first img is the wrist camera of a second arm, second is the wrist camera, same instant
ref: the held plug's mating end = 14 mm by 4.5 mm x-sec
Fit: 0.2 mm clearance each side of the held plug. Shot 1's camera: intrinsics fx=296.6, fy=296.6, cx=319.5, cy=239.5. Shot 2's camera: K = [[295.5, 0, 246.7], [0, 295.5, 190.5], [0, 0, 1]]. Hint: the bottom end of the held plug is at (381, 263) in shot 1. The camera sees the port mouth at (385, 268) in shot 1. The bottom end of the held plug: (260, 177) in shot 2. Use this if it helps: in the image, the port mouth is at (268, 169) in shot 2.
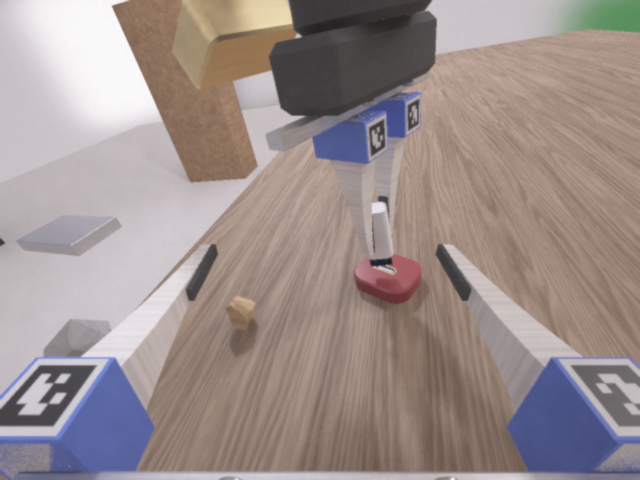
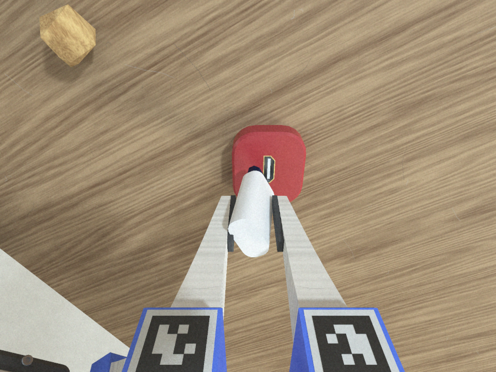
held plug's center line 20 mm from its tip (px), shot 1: (377, 241)
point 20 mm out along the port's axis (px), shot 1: (384, 244)
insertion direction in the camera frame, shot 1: [0.17, 0.81, 0.56]
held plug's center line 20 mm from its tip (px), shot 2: (256, 200)
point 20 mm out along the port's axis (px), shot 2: (271, 191)
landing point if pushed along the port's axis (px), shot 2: (259, 169)
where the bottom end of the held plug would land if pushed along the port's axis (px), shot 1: (382, 272)

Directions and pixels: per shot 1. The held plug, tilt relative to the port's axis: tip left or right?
right

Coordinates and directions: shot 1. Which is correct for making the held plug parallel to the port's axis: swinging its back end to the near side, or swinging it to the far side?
far side

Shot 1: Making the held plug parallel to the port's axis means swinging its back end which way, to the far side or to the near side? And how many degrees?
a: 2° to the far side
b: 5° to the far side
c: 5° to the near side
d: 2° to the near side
b

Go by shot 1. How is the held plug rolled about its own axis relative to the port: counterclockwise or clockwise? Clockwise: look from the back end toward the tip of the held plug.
counterclockwise

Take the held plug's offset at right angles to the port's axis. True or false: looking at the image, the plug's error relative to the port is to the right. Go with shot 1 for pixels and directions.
False

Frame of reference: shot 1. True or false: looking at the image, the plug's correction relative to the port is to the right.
True

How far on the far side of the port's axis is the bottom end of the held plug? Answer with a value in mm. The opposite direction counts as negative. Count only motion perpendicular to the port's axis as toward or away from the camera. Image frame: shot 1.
-3.9

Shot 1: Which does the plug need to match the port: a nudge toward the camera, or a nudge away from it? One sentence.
It needs a nudge away from the camera.

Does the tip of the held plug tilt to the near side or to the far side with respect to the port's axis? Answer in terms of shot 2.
far side

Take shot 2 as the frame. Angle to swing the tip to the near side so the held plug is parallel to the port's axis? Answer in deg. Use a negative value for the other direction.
2
